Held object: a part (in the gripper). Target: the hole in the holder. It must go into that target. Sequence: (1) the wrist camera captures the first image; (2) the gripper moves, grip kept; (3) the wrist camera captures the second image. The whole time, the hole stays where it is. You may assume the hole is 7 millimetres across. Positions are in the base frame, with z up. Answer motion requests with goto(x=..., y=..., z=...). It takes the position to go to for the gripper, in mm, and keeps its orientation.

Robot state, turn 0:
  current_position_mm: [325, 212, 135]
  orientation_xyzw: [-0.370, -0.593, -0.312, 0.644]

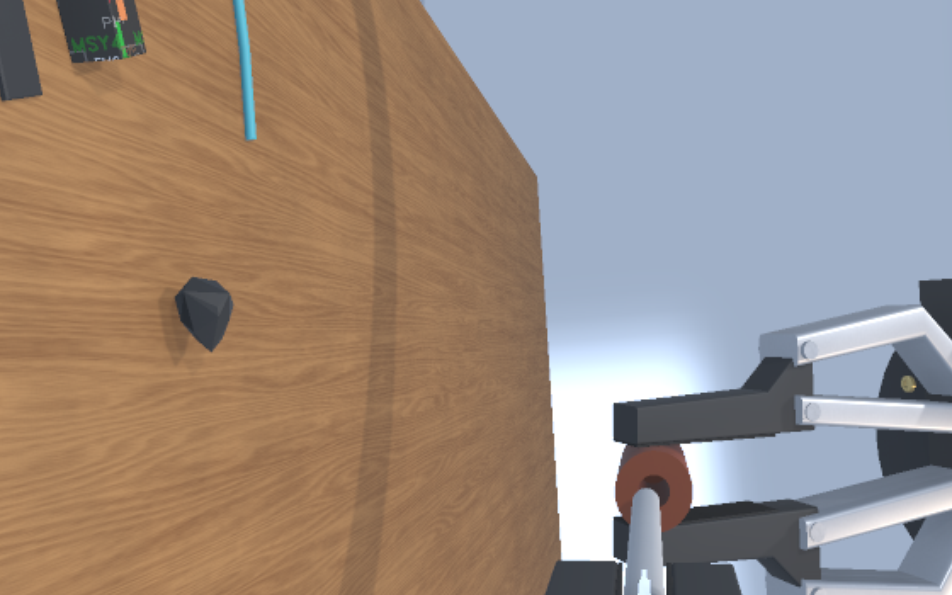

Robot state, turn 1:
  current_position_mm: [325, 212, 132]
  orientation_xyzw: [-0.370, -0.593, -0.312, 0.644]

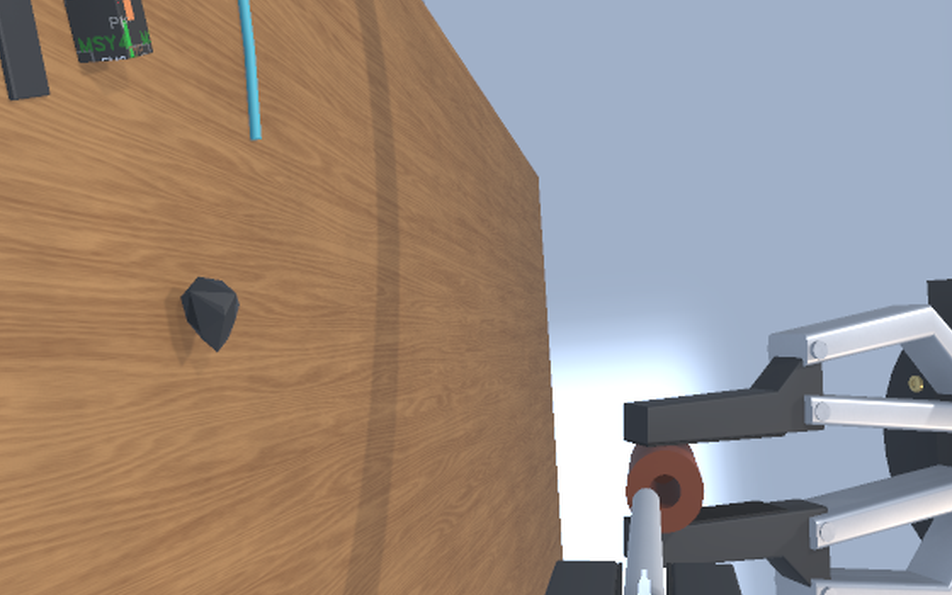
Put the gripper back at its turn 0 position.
goto(x=325, y=212, z=135)
